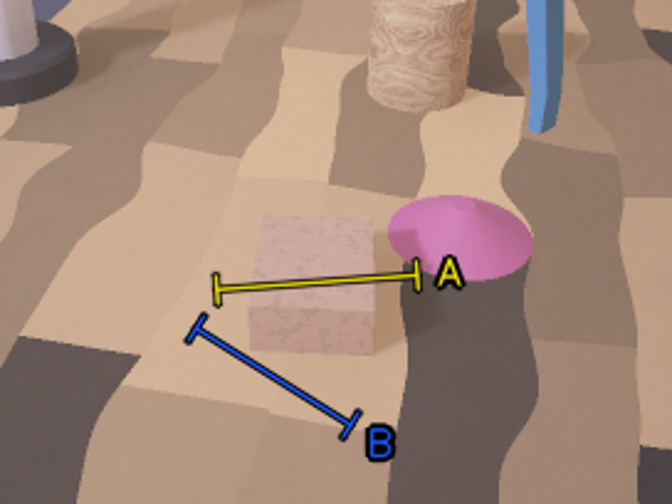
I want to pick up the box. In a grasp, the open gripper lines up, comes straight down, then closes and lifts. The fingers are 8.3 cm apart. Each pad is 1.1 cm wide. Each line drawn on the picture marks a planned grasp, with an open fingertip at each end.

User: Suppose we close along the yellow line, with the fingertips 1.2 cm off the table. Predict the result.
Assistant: It's held firmly, and lifts cleanly.
